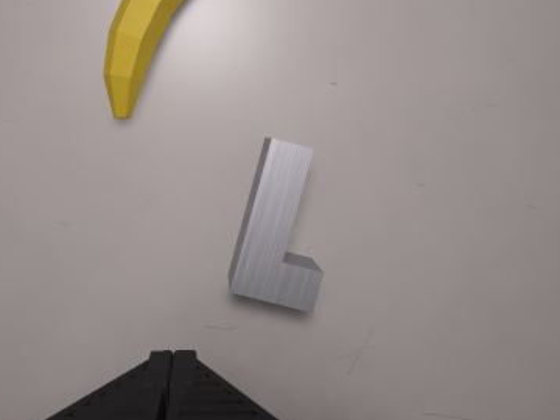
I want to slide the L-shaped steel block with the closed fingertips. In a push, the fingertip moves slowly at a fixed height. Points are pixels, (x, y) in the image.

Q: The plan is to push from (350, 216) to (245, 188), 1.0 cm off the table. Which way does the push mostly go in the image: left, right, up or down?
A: left

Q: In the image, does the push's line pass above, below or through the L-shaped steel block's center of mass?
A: Above it

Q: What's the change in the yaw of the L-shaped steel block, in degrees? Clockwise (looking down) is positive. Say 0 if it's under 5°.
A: -45
